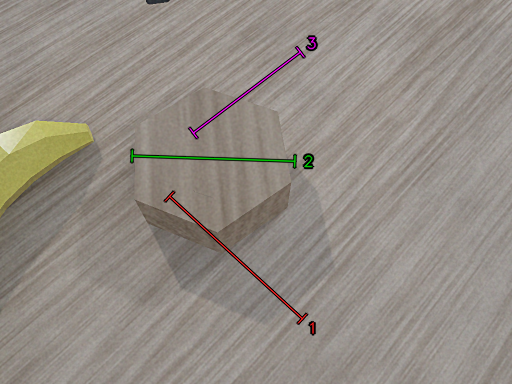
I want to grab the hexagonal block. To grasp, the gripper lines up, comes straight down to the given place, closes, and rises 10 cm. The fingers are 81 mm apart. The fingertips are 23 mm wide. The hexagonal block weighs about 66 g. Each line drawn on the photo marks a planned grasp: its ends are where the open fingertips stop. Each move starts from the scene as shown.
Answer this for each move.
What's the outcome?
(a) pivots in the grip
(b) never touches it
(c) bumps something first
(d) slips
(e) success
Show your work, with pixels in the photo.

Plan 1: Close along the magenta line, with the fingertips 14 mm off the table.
Open fingertips: [193, 133] and [300, 52]
Way in: a finger hits the hexagonal block at [206, 135].
Answer: c

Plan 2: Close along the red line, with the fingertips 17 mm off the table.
Open fingertips: [169, 196] and [302, 318]
Way in: a finger hits the hexagonal block at [145, 204].
Answer: c
